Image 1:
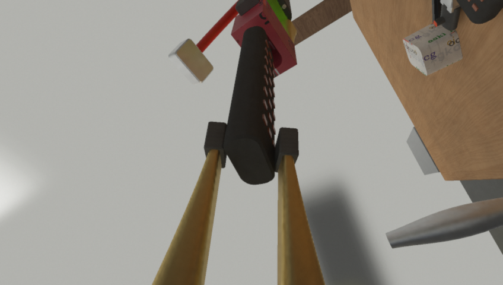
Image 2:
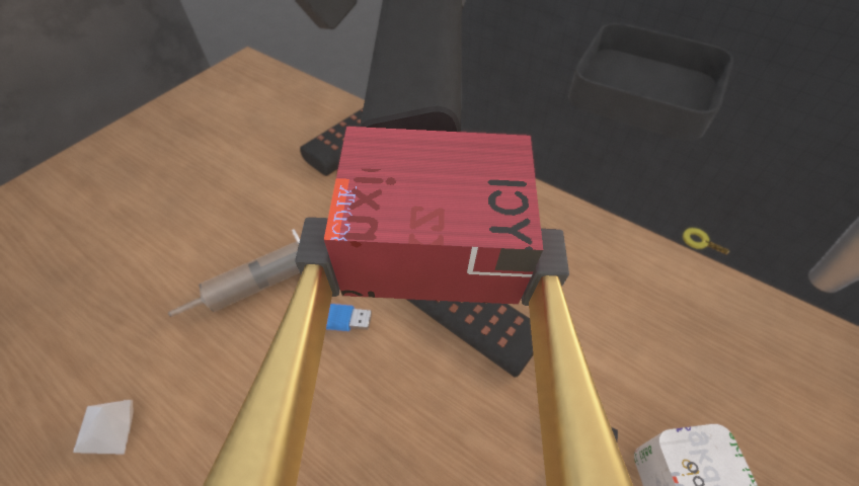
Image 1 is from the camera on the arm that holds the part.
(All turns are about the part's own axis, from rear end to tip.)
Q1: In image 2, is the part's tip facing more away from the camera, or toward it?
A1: Toward
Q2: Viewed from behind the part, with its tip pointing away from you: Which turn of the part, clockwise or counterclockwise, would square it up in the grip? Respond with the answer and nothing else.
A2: Clockwise
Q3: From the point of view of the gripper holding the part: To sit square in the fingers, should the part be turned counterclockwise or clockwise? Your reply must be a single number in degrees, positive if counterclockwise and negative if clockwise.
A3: -22
